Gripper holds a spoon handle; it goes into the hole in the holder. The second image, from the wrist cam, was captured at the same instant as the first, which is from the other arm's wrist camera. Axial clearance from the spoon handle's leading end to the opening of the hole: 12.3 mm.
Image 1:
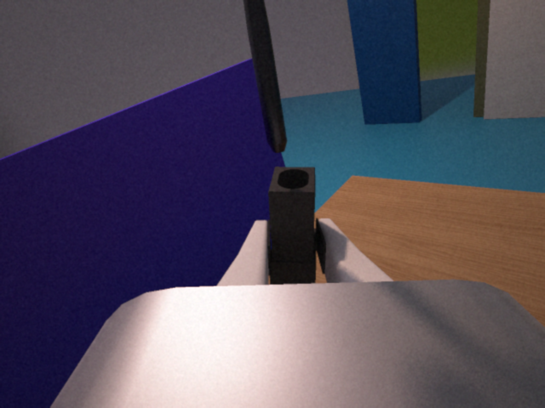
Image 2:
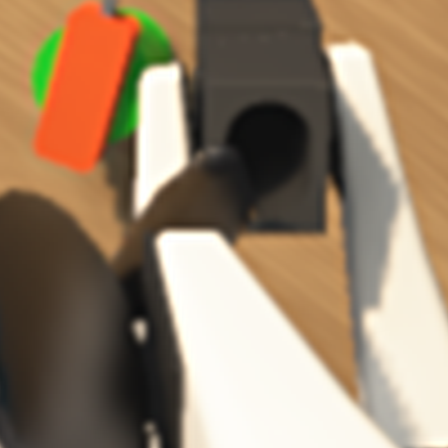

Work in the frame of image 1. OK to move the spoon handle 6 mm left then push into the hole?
No. That move goes the wrong way. Swing the spoon handle's tail end 8 deg right and 10 deg toward the camera, pivoting on its leading end. Roll it 23 deg clockwise, as seen from its tail end. Move the spoon handle 6 mm right. Then guide it straight in.

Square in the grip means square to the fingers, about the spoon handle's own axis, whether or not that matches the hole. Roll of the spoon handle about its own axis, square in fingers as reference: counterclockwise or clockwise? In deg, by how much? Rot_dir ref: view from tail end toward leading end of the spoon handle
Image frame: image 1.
Counterclockwise, 21 deg
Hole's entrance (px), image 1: (293, 178)
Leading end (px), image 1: (278, 151)
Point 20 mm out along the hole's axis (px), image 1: (292, 132)
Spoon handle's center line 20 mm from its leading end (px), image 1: (270, 100)
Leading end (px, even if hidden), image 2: (230, 182)
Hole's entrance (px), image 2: (267, 160)
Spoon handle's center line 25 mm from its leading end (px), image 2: (207, 206)
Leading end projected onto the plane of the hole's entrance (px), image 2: (228, 158)
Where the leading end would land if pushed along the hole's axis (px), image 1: (279, 178)
